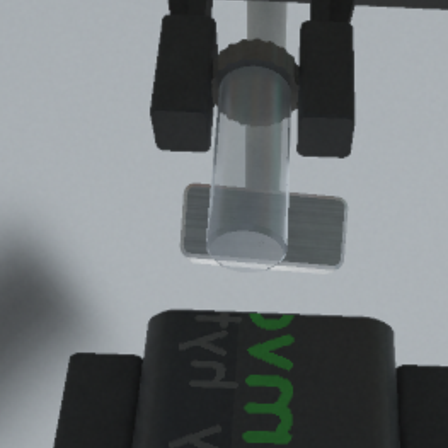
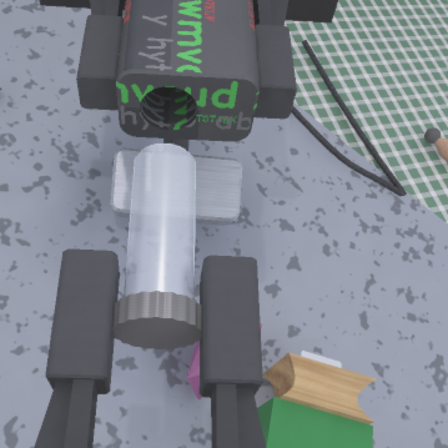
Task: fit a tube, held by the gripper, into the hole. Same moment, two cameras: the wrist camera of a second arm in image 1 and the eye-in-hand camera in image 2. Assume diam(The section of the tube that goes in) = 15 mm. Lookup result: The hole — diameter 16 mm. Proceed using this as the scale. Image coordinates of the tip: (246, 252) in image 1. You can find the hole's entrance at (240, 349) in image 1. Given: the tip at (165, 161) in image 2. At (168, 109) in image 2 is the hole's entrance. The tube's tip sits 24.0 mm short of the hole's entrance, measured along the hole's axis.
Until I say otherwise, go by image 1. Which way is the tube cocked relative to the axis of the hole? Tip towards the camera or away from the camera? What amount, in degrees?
Away, 3°

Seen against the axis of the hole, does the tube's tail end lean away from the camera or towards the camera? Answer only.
Towards

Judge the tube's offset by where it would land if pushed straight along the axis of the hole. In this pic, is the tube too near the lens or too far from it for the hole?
Too far

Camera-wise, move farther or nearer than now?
Nearer

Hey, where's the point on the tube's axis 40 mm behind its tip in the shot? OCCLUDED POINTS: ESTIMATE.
(255, 92)

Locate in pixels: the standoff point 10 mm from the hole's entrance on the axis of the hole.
(243, 298)

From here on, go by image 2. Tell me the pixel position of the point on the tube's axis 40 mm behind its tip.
(158, 313)

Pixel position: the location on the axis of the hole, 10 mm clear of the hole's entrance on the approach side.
(167, 136)

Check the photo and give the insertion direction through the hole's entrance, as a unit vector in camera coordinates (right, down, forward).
[0.01, -0.86, 0.51]

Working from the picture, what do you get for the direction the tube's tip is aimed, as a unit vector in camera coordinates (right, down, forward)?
[0.01, -0.88, 0.47]

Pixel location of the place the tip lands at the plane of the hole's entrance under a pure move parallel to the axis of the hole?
(168, 92)

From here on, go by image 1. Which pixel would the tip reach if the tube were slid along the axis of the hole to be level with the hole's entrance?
(239, 366)

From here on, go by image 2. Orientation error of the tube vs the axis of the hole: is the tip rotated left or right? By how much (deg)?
0°
